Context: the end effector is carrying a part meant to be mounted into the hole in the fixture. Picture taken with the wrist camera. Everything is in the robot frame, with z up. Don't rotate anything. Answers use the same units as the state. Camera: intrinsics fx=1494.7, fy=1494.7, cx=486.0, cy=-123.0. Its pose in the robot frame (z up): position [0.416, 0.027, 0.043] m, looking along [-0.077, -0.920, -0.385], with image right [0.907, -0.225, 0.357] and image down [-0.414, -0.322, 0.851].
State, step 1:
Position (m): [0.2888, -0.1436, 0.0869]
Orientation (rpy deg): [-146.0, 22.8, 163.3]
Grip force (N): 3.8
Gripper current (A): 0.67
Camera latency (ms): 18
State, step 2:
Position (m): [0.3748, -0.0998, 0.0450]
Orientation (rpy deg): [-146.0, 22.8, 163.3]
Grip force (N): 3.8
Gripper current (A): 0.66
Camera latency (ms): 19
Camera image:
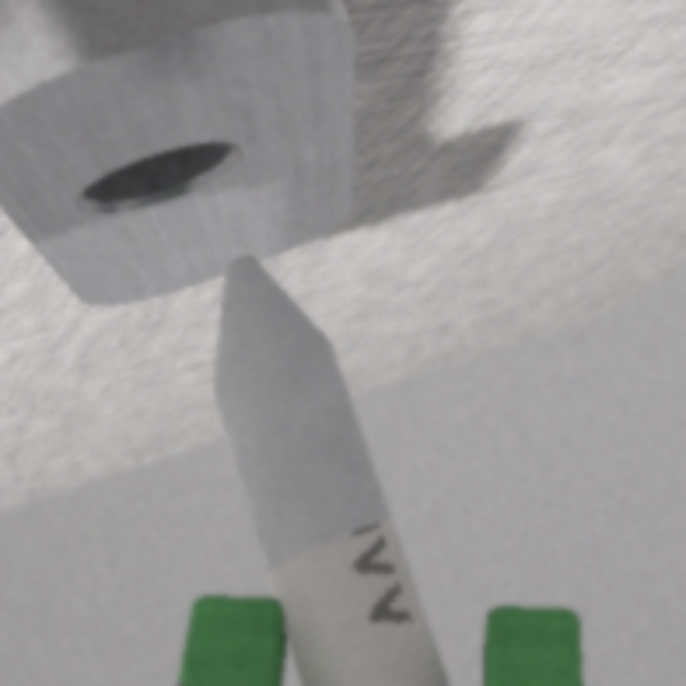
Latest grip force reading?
3.8 N
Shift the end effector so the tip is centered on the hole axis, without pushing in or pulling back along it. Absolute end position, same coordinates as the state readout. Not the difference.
[0.3705, -0.0988, 0.0450]
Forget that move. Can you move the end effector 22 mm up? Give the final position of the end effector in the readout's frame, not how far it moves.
[0.3748, -0.0998, 0.0670]
